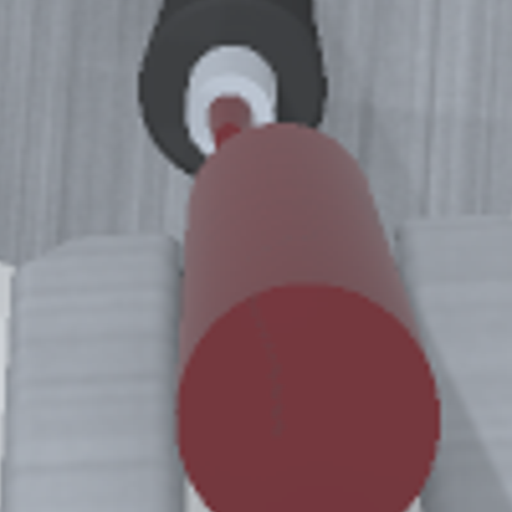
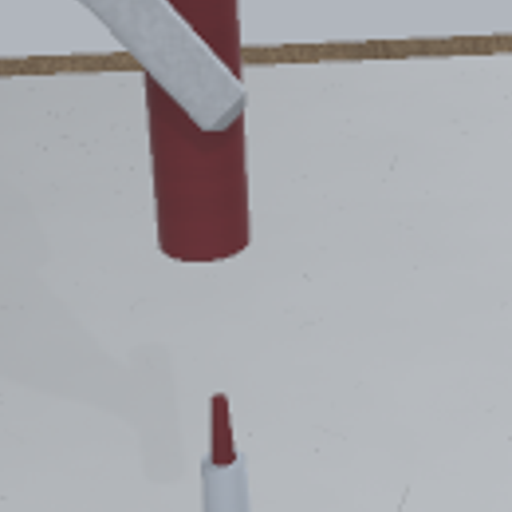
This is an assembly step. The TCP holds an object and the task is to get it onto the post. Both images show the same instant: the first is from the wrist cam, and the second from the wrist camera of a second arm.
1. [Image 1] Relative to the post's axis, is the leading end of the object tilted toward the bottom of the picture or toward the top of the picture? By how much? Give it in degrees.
0°

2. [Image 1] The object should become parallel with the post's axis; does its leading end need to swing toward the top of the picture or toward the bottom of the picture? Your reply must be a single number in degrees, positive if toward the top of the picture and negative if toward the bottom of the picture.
0

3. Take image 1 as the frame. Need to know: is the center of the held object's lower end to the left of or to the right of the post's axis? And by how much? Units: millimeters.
3.1 mm right

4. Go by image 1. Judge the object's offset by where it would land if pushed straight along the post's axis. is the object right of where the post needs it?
yes

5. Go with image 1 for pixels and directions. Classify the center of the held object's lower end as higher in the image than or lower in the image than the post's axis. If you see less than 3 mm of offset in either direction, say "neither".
neither

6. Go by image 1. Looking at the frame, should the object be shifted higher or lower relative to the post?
Higher

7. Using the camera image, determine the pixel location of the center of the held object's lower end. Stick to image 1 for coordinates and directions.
(280, 217)

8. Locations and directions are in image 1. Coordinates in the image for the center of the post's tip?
(228, 138)

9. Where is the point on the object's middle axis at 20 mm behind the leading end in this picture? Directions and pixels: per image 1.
(292, 301)

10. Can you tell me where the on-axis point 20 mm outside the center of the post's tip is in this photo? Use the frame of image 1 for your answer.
(224, 197)

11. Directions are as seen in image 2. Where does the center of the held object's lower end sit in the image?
(204, 244)

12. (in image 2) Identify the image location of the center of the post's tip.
(219, 397)

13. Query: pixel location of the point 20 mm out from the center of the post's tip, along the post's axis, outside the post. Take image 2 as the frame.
(208, 237)

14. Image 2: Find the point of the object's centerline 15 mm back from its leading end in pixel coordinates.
(195, 108)

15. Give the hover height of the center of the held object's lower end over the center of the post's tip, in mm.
20.5

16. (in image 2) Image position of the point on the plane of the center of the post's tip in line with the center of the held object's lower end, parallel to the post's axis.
(216, 410)

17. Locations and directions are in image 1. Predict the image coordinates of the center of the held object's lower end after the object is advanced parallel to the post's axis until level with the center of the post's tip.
(278, 154)
